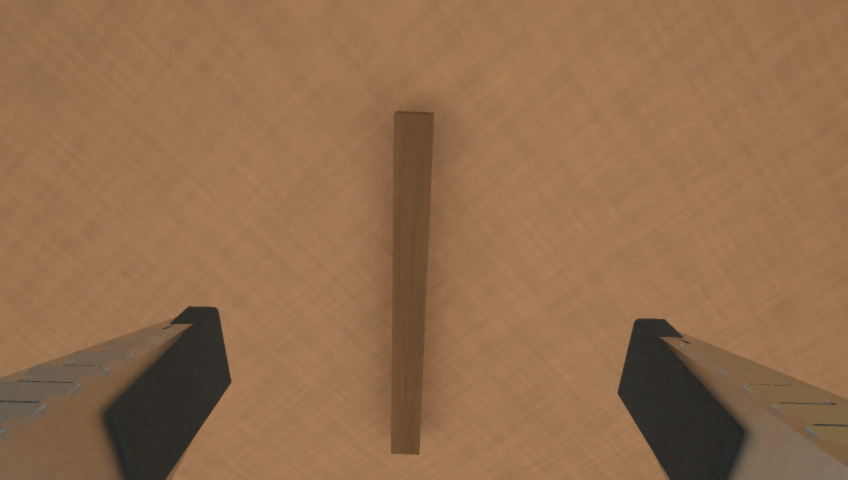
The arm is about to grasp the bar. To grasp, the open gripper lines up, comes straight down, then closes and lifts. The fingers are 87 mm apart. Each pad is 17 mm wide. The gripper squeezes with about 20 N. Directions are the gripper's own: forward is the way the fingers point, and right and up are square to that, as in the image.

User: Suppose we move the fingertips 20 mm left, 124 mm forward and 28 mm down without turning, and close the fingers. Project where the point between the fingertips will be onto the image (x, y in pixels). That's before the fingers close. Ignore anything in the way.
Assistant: (389, 251)

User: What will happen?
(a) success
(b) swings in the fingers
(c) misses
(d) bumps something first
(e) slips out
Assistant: a

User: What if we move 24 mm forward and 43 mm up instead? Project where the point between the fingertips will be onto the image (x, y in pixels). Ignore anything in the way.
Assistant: (429, 137)

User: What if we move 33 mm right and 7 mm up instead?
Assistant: (579, 326)

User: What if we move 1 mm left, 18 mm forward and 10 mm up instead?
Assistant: (424, 274)

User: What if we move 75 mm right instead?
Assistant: (769, 361)

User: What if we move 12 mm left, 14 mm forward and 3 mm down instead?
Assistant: (378, 327)

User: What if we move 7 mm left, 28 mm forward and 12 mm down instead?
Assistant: (402, 327)

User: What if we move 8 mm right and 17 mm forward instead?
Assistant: (456, 312)
